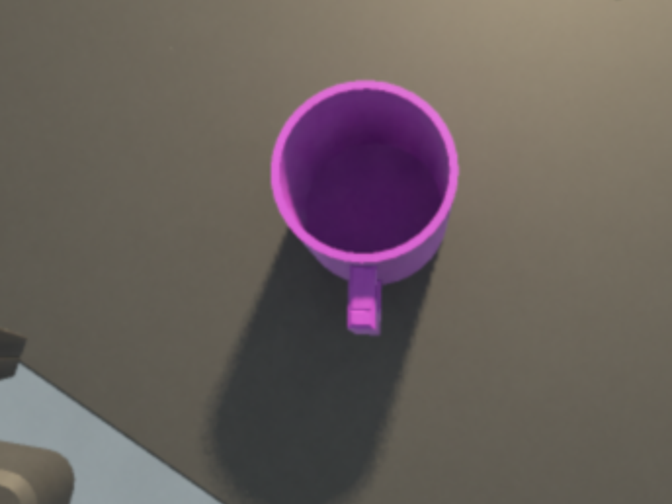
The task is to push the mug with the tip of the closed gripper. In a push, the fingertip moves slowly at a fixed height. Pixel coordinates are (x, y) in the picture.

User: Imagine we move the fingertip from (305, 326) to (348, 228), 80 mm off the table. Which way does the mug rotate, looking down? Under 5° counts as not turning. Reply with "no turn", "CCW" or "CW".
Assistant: no turn

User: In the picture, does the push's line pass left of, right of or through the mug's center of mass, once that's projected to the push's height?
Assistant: Through it

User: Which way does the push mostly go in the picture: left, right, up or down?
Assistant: up
